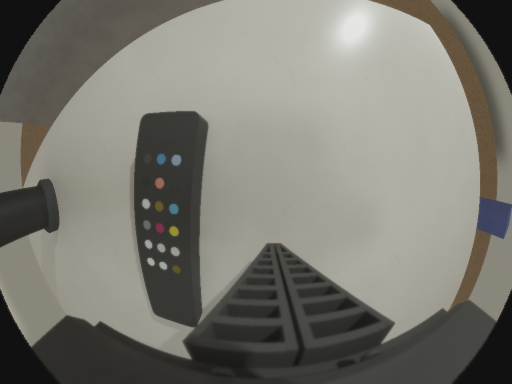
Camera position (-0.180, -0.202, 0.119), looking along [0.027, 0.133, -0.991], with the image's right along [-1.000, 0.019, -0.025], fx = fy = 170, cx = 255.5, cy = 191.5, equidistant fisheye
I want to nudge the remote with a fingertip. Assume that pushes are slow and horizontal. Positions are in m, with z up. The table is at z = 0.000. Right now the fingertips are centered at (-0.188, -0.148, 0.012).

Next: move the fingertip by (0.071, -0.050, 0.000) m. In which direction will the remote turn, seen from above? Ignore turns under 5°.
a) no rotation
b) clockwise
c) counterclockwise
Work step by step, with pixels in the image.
The push goes from (273, 247) to (170, 178).
In the image, it goes mostly left.
The center of mass is at (167, 238).
The push's line passes above the center of mass.
Pushing left, above the center of mass, turns it counterclockwise.
Answer: c

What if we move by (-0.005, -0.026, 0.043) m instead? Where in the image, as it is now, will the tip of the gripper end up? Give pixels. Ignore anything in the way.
(293, 236)
